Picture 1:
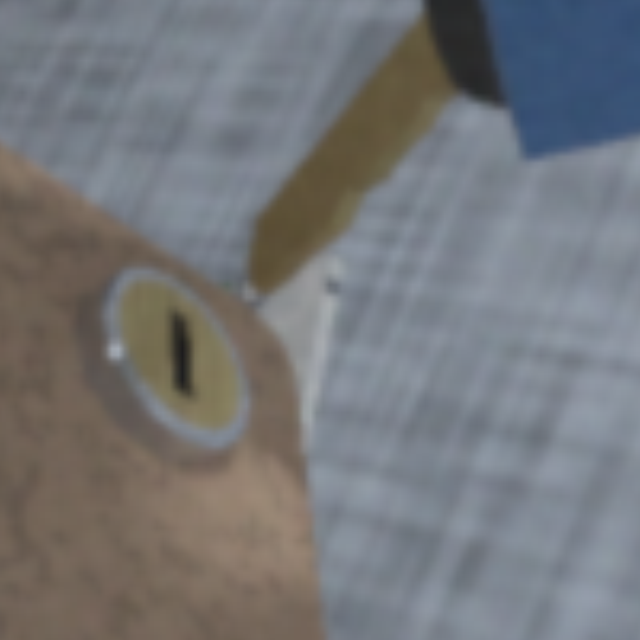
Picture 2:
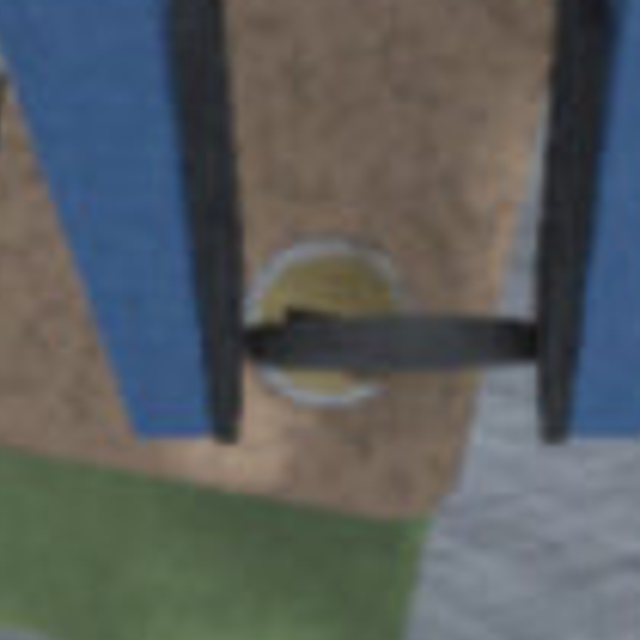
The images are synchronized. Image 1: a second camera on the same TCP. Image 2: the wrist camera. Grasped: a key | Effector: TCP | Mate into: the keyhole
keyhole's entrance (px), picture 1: (180, 353)
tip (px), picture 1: (259, 281)
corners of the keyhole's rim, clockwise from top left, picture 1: (167, 305), (188, 319), (194, 402), (172, 389)
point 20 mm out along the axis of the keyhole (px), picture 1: (360, 233)
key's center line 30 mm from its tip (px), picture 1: (449, 51)
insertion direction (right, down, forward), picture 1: [-0.79, 0.52, 0.34]
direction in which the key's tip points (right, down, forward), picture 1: [-0.57, 0.62, 0.54]
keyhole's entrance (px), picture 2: (328, 325)
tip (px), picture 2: (369, 372)
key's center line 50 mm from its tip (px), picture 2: (395, 337)
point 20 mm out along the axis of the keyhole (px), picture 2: (326, 377)
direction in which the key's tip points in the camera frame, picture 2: [-0.05, -0.04, 1.00]
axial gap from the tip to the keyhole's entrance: 7.4 mm
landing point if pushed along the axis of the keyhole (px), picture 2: (368, 353)
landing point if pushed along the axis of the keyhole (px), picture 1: (195, 324)
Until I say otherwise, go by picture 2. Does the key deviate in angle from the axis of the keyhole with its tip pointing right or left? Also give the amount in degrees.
left, 1.8°
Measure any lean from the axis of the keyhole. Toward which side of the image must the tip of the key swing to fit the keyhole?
Right
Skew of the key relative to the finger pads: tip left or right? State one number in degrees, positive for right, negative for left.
-2.8
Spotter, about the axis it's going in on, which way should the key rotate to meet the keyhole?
Clockwise
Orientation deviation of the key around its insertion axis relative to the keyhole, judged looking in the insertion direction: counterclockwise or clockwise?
counterclockwise
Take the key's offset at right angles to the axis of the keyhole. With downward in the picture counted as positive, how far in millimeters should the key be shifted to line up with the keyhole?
-3.0 mm
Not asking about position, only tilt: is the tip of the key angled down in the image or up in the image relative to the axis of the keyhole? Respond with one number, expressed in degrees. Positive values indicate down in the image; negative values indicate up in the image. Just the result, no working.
18.2
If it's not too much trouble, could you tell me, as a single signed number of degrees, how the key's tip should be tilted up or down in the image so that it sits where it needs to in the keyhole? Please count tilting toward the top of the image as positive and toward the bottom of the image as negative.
+18.2°
